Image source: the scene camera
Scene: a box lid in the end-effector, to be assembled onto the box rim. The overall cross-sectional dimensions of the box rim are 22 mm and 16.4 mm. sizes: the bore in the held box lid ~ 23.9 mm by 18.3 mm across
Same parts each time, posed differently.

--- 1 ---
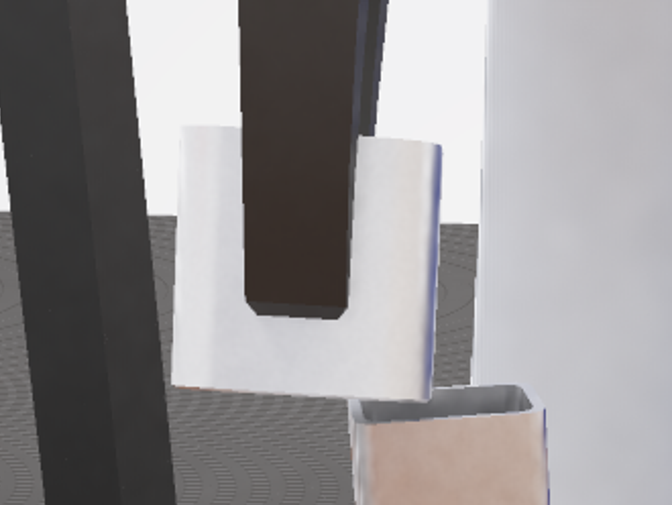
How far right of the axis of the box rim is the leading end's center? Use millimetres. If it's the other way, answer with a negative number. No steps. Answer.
-15.8

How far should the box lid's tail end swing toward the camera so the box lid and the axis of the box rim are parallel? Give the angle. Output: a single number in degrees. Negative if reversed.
11

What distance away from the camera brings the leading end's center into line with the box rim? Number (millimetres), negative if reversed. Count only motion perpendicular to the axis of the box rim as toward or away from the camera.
7.4

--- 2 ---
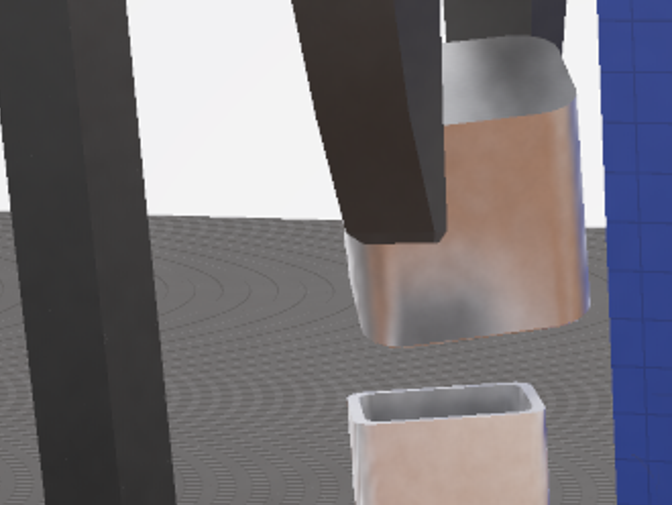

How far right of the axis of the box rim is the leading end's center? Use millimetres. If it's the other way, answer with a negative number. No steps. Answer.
3.7

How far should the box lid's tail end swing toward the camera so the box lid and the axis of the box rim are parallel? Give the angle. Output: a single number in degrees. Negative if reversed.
-18

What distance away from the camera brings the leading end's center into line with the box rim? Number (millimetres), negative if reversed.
-20.3

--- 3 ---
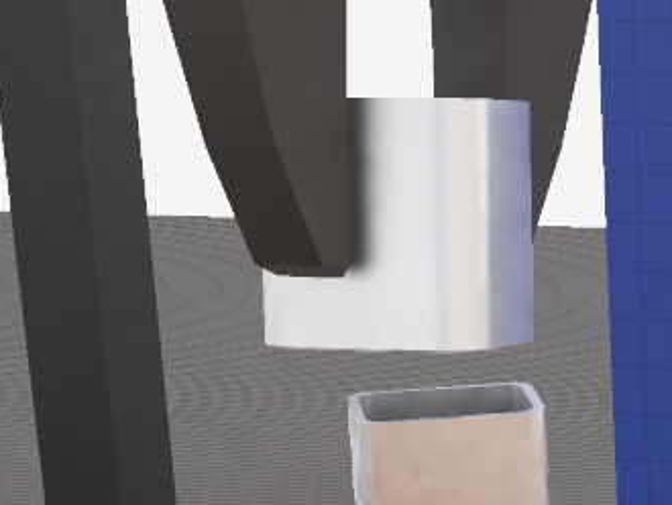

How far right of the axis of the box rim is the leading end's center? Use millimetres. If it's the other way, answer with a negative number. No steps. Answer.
-4.7

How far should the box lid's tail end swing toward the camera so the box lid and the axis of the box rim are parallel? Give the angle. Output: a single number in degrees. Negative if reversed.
7

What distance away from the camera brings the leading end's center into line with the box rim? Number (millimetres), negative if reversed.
-5.4

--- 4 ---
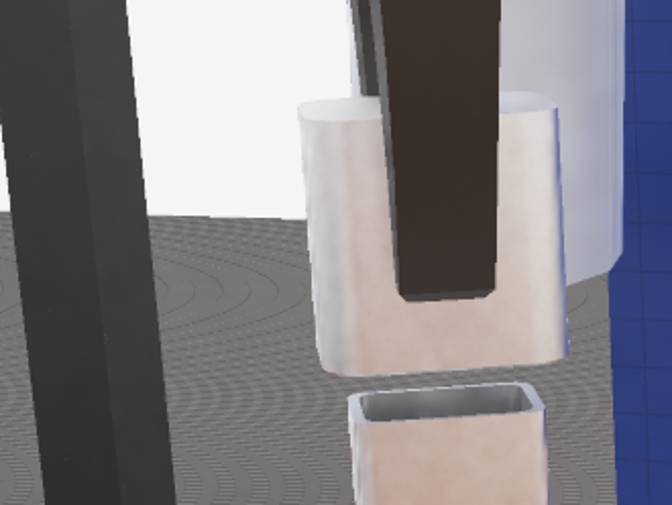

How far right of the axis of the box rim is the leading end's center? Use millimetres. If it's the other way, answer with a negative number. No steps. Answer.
0.0

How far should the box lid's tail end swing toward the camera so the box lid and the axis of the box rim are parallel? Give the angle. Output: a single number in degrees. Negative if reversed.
0

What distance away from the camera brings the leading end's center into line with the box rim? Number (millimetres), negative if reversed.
0.0

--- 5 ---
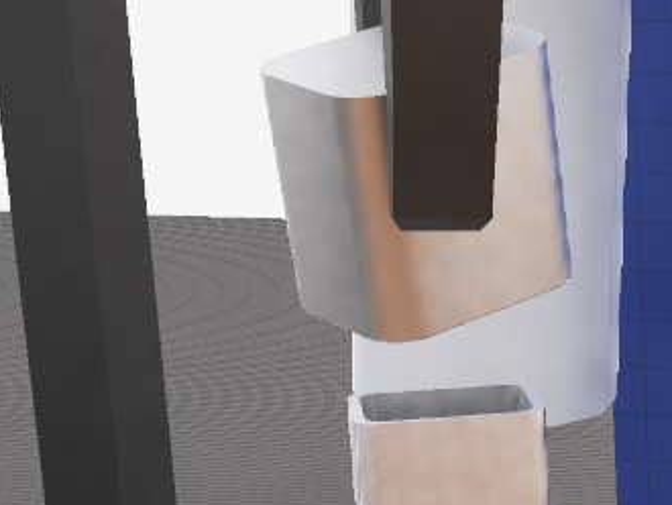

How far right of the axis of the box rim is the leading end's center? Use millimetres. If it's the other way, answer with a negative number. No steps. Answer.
-0.1

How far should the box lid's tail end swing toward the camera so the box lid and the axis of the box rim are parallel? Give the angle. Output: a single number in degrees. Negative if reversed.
-11

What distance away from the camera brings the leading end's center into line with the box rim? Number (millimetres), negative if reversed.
-3.0

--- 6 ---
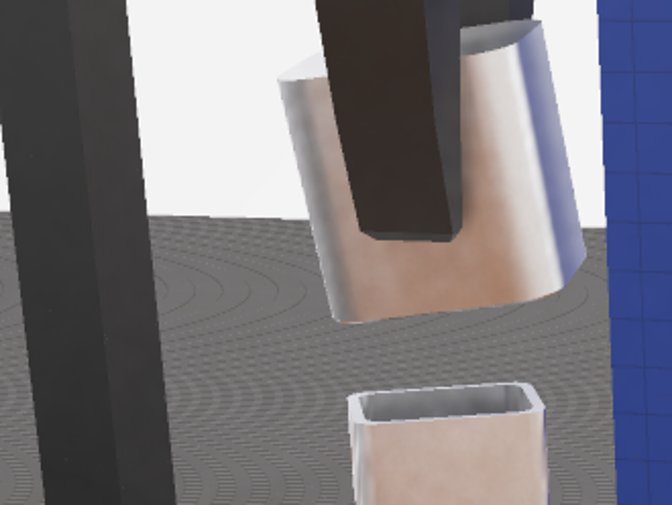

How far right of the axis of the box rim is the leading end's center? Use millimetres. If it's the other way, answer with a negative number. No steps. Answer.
2.8

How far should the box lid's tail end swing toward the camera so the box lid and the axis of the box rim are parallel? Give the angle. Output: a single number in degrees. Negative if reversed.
-3

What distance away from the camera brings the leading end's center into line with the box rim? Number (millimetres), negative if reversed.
-6.4

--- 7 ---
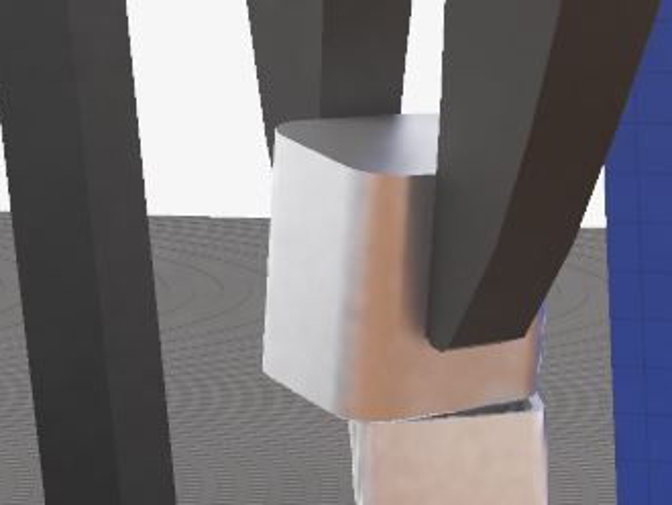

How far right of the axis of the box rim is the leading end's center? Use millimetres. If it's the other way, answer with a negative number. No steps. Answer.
-4.9

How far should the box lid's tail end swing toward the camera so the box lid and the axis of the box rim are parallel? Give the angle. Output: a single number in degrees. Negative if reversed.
-7

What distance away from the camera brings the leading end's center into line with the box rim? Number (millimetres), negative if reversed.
0.2

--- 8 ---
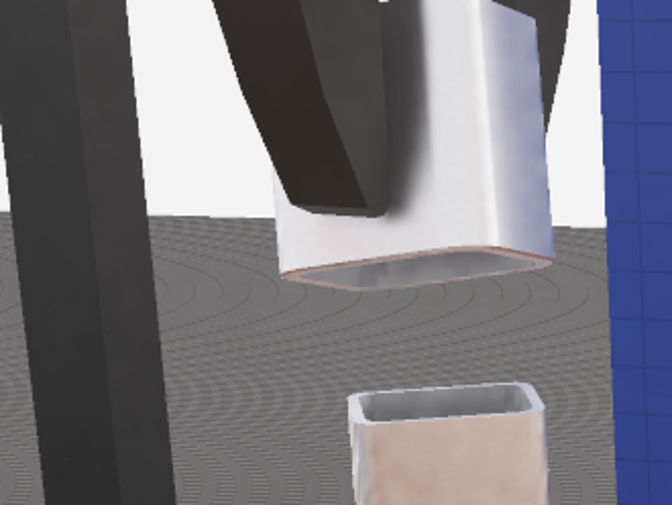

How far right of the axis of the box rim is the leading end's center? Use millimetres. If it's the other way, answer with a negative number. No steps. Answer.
-2.0

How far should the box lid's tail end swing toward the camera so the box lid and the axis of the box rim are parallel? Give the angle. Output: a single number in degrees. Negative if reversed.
18

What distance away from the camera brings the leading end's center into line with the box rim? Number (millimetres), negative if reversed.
-1.8
